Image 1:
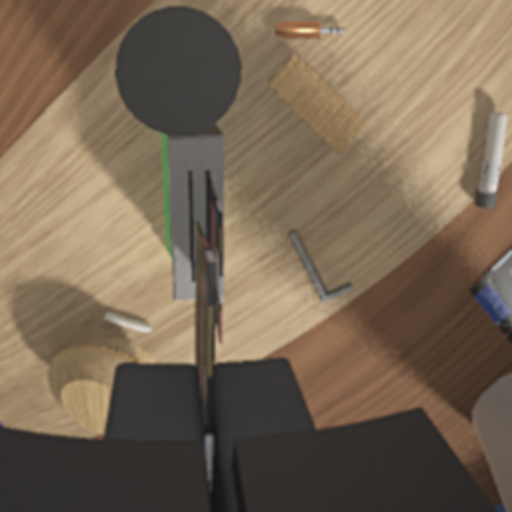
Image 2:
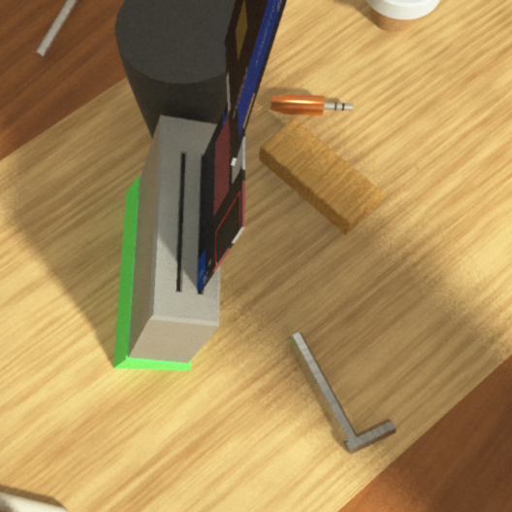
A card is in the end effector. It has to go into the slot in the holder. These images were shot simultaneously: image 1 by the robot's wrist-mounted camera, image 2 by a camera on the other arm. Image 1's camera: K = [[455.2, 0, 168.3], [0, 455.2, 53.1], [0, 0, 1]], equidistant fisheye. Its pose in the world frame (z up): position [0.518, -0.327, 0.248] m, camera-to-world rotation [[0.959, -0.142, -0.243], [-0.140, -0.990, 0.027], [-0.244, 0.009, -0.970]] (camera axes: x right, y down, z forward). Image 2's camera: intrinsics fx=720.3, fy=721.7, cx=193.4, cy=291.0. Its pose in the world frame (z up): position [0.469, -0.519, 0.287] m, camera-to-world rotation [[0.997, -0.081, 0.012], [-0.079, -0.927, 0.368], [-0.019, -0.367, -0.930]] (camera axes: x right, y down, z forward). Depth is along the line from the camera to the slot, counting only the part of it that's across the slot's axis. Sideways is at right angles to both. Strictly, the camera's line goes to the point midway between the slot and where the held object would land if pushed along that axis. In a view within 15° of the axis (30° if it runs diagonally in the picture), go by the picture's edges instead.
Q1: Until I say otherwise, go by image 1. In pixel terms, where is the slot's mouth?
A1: [191, 229]

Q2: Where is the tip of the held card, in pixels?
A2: [196, 305]

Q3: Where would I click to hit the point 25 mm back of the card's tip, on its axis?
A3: [198, 328]

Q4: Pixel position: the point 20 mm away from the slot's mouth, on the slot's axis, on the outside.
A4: [194, 247]

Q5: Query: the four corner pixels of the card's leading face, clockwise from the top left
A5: [195, 225], [198, 225], [196, 379], [194, 379]

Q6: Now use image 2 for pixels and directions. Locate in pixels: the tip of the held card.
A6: [228, 99]

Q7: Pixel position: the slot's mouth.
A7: [181, 218]

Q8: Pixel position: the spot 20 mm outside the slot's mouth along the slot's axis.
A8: [194, 192]

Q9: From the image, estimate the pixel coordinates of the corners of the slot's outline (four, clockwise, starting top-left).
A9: [182, 154], [186, 155], [180, 288], [176, 287]

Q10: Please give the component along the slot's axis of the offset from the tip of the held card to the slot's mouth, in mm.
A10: 68.6

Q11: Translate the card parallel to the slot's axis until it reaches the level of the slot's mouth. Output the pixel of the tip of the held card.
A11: [176, 213]

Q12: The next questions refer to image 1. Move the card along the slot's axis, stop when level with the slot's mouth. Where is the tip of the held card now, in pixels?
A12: [187, 226]

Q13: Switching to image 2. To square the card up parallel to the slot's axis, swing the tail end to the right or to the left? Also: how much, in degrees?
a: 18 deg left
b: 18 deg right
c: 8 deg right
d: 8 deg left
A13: c

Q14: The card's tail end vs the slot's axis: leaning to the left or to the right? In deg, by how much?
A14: 8 deg left

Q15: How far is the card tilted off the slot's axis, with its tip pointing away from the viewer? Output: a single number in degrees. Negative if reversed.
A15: -16

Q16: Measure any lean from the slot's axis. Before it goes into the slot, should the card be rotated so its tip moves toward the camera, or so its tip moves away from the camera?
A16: It should be rotated so its tip moves away from the camera.

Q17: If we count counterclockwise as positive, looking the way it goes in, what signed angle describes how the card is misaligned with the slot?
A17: -2°

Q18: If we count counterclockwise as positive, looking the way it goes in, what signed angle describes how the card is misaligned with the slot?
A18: -2°

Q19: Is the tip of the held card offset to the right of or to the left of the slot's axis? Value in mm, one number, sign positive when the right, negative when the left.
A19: -2.3

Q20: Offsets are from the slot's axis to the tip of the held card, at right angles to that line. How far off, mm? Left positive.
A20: 2.3 mm
